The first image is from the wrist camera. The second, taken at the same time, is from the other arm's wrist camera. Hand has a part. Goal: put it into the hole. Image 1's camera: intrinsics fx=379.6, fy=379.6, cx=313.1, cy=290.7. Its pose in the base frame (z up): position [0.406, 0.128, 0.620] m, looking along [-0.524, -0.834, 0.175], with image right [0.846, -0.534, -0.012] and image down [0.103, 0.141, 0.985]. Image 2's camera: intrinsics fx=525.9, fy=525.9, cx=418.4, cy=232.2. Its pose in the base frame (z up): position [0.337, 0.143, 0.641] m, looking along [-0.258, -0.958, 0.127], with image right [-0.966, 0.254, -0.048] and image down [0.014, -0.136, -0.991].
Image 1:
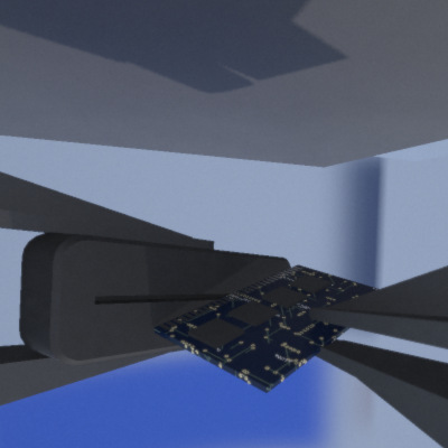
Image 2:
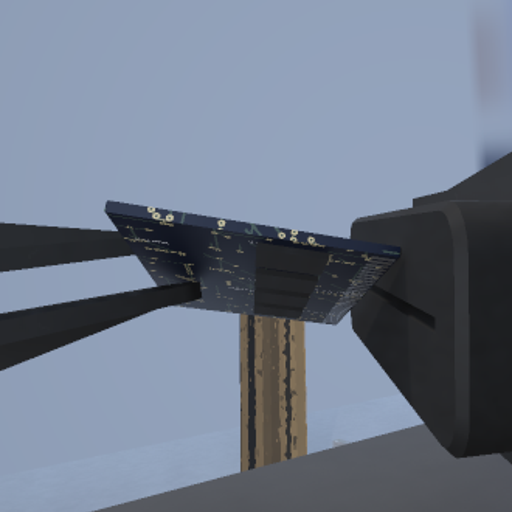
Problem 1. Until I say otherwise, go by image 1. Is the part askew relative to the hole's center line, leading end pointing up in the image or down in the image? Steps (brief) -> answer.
Leading end at [239, 292]
30 mm back along its center line: [315, 320]
If it were straight, that would be at [317, 303]
The difference has a component of 17.5 px down in the image
At about 3.51 px/mm, that's 17.5 / 3.51 = 5.0 mm
Its tail end leans asin(5.0 / 30) = 10° that way, so its leading end points up in the image
So: up

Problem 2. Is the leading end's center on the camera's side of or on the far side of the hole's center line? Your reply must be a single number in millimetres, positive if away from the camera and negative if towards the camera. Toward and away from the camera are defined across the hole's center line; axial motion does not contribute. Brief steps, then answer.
Image 1: leading end at [239, 292], hole at [202, 297]
Image 2: leading end at [360, 296], hole at [383, 295]
Let g be the gap along the axis, d the offset away from image 1's camera, and s the offset downward in image 1
s ≈ -3.5 mm
In image 1 it looks 11.1 mm out along the axis: 0.68 g + 0.74 d + 0.02 s = 11.1
In image 2 it looks 4.7 mm out along the axis: 0.98 g + 0.18 d - 0.05 s = 4.7
Solving: g = 2.2 mm, d = 13.1 mm
So: +13.1

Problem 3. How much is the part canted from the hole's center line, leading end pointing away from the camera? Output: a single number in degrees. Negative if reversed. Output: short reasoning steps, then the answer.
If it were straight, the part would be seen about 48° from end-on
It's seen about 50° from end-on
Its tail end leans 50 - 48 = 2° away from the camera, so its leading end points towards the camera
So: -2

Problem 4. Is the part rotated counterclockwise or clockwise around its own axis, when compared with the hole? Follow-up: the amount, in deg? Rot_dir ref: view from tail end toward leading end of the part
counterclockwise, 19°

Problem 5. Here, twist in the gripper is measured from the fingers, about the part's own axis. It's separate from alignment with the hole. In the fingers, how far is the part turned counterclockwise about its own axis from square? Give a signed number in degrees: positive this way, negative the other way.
+19

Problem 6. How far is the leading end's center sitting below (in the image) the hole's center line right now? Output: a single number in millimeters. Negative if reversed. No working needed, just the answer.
-3.5

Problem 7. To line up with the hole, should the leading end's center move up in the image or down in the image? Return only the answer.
down

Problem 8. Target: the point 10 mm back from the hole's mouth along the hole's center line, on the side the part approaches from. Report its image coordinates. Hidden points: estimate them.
[226, 301]

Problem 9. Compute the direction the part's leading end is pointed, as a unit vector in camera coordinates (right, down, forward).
[-0.82, -0.27, 0.50]

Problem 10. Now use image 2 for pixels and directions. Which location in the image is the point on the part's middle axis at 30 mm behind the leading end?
[202, 275]

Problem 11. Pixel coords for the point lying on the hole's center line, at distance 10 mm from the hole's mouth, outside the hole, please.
[326, 297]

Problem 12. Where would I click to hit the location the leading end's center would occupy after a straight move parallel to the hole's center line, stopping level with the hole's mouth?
[370, 296]

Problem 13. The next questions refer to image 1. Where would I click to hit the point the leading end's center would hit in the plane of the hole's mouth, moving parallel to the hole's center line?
[234, 291]
